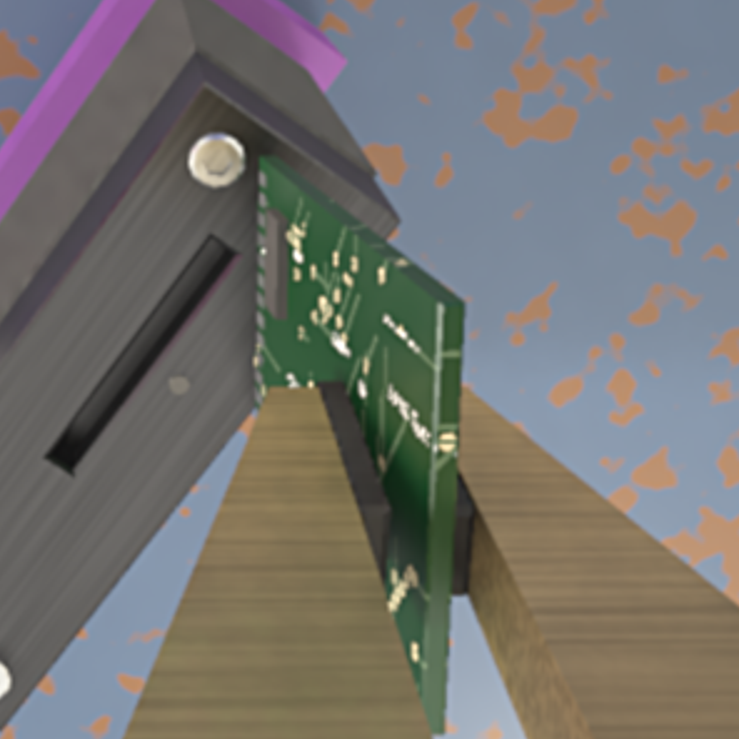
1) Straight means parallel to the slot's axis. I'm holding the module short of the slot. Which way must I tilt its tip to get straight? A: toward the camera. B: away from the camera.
A

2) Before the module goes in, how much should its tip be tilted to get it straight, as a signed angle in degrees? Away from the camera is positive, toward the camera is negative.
-5°

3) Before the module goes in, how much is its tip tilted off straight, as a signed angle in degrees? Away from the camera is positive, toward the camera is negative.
+5°

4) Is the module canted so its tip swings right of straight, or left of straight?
Left

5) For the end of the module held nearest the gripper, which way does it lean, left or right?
right

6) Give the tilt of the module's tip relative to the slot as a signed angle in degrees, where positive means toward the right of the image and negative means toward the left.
-5°

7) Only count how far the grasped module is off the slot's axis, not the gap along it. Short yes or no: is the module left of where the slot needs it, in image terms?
No

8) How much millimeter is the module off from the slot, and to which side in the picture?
13 mm to the right

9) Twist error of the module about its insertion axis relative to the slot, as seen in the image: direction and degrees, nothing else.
counterclockwise 35°

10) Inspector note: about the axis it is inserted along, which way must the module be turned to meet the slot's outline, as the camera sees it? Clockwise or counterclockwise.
clockwise

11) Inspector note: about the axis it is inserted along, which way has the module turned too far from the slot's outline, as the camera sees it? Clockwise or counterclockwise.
counterclockwise

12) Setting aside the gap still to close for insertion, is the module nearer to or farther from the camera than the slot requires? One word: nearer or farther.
nearer
